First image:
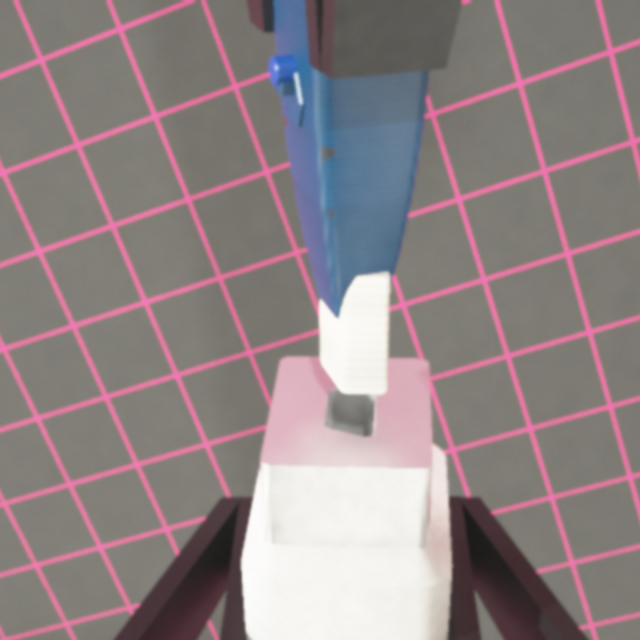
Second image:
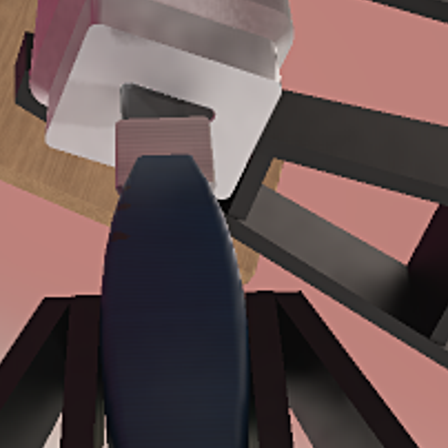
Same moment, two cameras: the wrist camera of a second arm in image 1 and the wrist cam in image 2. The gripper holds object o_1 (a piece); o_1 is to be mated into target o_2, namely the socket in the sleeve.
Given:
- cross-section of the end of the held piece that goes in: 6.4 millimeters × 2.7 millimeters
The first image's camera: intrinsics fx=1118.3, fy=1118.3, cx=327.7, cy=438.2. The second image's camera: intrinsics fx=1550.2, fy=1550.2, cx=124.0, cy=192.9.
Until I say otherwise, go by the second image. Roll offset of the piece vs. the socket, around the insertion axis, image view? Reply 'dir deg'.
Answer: ccw 22.4
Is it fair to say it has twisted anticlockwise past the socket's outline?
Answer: Yes
